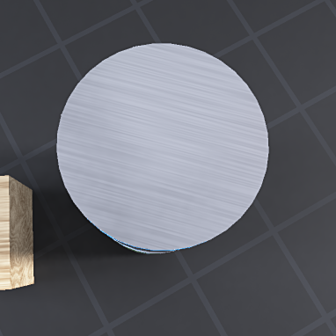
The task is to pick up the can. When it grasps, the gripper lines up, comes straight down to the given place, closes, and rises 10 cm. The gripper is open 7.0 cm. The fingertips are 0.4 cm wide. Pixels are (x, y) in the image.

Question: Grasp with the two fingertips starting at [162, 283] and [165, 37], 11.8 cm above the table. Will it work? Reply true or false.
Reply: true
